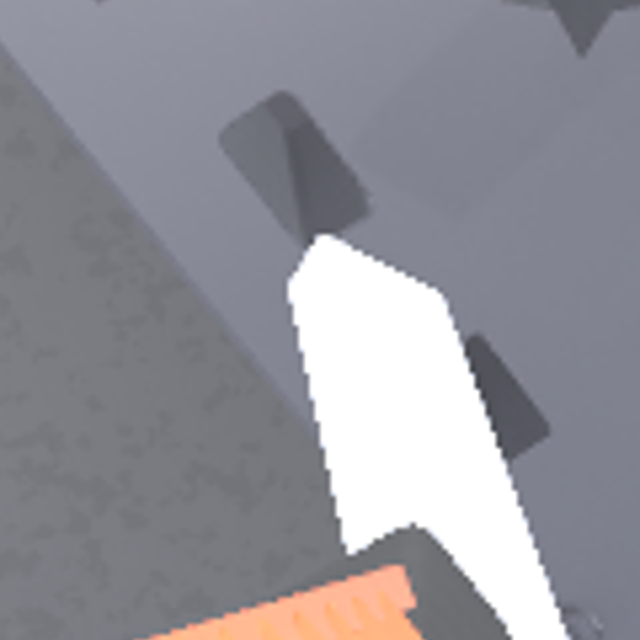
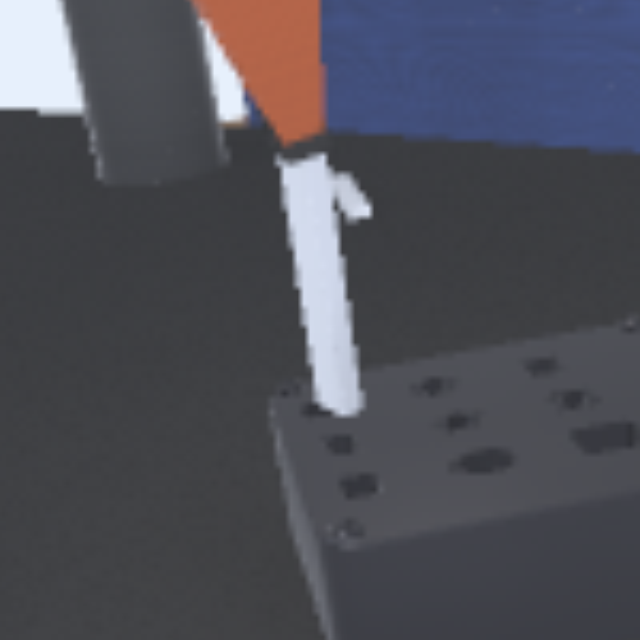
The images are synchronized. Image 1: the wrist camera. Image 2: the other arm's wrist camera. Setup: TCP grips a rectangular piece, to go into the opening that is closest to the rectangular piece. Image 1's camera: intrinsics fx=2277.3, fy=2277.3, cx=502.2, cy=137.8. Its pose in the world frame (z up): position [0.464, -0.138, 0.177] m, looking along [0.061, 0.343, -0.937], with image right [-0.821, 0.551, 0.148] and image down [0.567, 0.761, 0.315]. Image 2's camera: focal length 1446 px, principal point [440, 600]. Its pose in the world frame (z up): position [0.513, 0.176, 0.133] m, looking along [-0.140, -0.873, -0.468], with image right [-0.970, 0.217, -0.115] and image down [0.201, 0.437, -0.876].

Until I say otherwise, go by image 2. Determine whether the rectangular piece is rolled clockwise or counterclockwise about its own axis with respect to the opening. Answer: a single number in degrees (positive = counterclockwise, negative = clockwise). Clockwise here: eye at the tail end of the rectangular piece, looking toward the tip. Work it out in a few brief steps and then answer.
Across its tip, its midline runs from [330, 411] to [349, 403]
Matched to the opening, that would run from [329, 409] to [351, 405]
So it's rolled about 24° counterclockwise
So: +24

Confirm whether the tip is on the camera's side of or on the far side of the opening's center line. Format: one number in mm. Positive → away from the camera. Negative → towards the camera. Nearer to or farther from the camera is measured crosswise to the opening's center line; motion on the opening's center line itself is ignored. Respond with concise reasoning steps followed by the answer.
Image 2: tip at [340, 407], opening at [341, 443]
Image 1: tip at [365, 290], opening at [298, 172]
Let g be the gap along the axis, d the offset away from image 2's camera, and s the offset to the right in image 2
s ≈ 0.9 mm
In image 2 it looks 6.8 mm out along the axis: 0.93 g + 0.36 d = 6.8
In image 1 it looks 8.4 mm out along the axis: 0.34 g - 0.89 d - 0.31 s = 8.4
Solving: g = 9.7 mm, d = -6.1 mm
So: -6.1

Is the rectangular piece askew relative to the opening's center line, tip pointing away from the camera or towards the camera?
Away

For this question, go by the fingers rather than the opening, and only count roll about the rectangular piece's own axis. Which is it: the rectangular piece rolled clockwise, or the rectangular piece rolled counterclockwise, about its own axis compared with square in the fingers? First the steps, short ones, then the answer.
Across its tip, its midline runs from [330, 411] to [349, 403]
Square in the fingers, that would run from [329, 409] to [351, 405]
So it's rolled about 24° counterclockwise
So: Counterclockwise
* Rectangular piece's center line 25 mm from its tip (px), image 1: [421, 481]
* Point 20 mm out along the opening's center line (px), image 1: [319, 282]
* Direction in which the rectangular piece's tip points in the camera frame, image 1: [-0.18, -0.36, 0.91]
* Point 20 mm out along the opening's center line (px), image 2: [325, 346]
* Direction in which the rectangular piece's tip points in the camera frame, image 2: [0.10, 0.85, 0.52]
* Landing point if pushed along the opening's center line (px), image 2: [347, 454]
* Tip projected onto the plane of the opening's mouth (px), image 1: [352, 237]
